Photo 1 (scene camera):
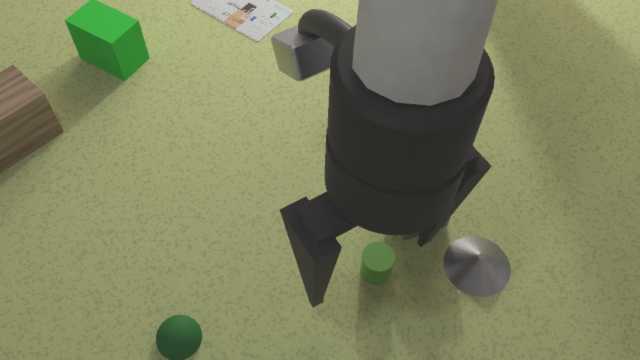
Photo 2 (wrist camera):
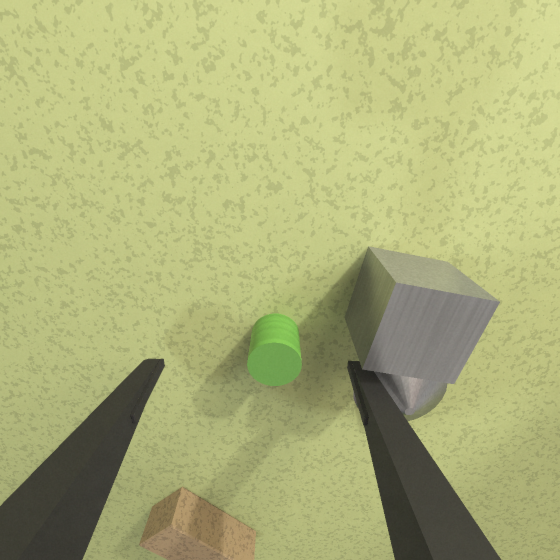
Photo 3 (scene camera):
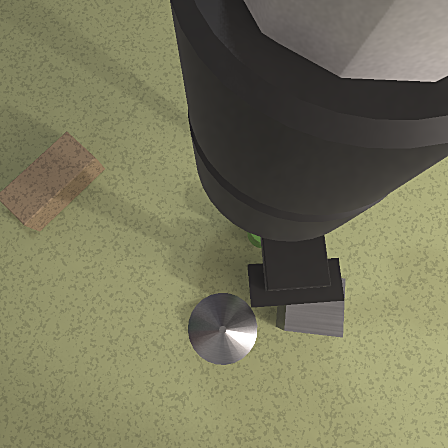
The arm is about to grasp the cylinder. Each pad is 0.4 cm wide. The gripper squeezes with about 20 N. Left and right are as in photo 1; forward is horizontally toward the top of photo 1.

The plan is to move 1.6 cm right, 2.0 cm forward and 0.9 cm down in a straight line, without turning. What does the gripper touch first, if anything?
The steel cube
